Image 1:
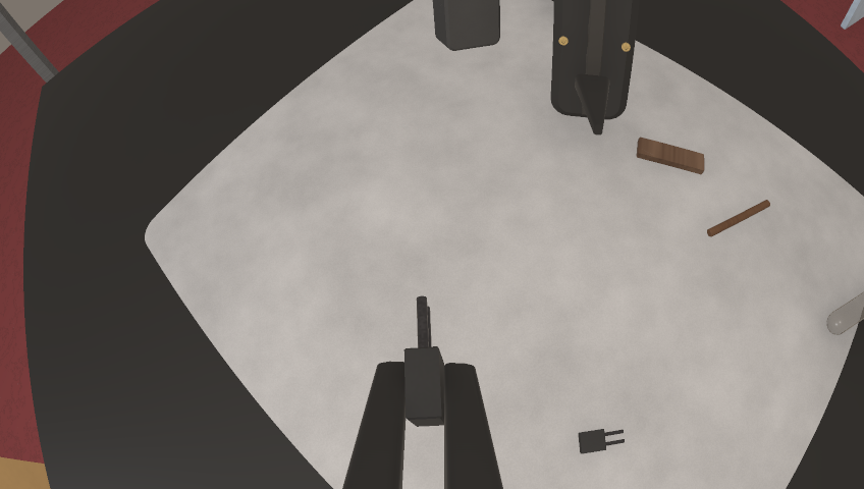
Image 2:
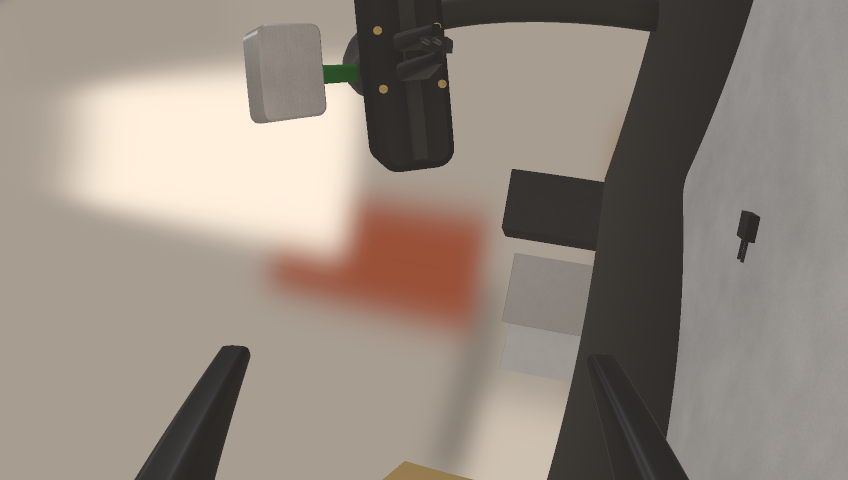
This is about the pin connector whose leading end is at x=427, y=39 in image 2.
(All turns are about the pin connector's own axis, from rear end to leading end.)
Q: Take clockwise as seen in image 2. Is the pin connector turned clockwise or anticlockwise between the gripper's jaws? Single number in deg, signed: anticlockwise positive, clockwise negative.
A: -7
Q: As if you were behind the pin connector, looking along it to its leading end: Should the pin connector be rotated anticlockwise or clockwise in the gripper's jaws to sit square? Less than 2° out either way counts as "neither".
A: clockwise
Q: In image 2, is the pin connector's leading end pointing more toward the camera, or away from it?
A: toward
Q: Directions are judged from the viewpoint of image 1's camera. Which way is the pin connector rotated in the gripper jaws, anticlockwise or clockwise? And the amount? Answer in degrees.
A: 7° anticlockwise
